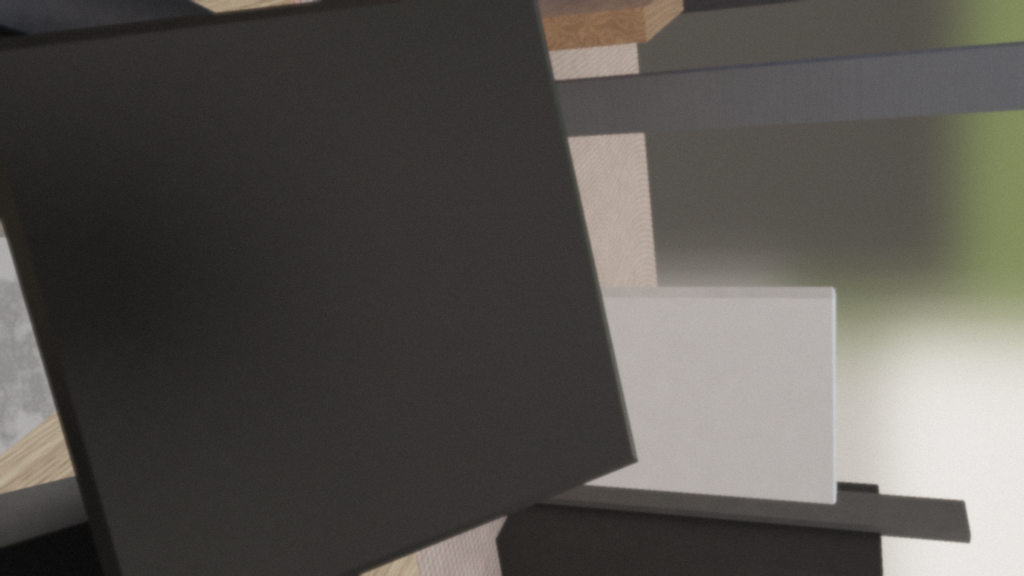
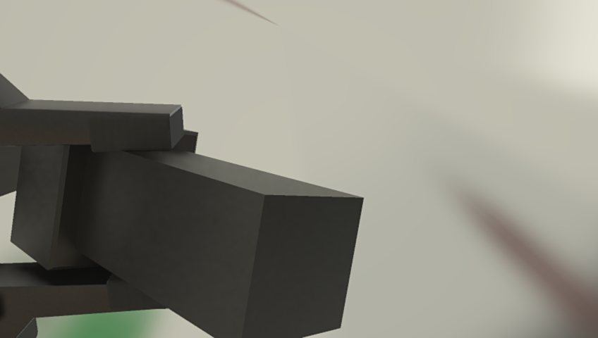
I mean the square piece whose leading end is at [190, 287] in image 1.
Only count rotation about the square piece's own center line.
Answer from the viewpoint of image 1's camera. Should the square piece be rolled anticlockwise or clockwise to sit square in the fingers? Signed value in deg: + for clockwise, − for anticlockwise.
14
